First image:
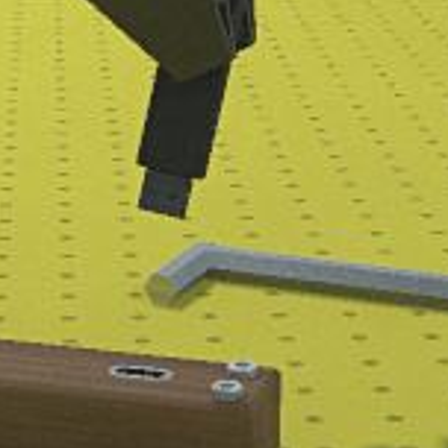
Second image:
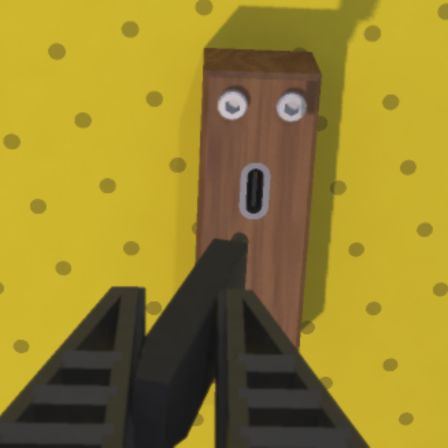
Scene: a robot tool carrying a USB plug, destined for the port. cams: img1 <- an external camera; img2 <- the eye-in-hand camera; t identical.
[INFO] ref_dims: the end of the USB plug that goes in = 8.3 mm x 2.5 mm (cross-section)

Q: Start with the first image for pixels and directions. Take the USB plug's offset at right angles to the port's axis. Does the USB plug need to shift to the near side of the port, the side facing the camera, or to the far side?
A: near

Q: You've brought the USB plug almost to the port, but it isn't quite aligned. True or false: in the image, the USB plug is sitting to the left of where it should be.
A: False

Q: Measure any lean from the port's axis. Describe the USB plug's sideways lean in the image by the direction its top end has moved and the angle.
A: Right, 12.4°

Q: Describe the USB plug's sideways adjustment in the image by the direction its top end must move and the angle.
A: Left, 12.4°

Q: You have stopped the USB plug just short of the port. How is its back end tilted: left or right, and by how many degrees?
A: Right, 12.4°

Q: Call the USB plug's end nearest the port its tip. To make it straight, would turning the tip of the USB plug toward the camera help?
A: No

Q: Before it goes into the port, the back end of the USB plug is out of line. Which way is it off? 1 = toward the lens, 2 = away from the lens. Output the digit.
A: 2
